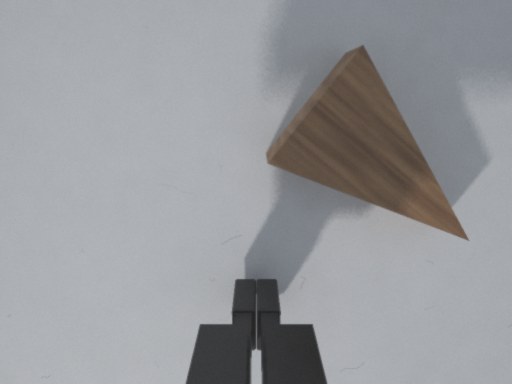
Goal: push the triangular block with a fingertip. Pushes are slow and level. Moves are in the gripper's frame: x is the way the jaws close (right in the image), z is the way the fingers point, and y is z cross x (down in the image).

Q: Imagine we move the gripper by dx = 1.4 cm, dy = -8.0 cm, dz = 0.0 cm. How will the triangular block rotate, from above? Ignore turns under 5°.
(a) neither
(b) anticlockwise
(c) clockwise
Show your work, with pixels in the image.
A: The push goes from (256, 297) to (291, 119).
In the image, it goes mostly up.
The center of mass is at (361, 151). Projected to the push's height, it's at (357, 149).
The push's line passes left of the center of mass.
Pushing up, left of the center of mass, turns it clockwise.
Answer: c

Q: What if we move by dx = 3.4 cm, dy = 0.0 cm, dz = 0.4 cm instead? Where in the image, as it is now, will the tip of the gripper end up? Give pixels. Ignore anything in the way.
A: (327, 291)

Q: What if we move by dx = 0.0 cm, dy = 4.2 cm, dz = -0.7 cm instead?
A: (256, 380)

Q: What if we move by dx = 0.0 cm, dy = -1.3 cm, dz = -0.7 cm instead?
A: (256, 283)

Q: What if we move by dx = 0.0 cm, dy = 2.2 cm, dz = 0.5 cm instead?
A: (256, 327)

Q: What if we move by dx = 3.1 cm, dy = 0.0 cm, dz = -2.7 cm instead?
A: (339, 345)
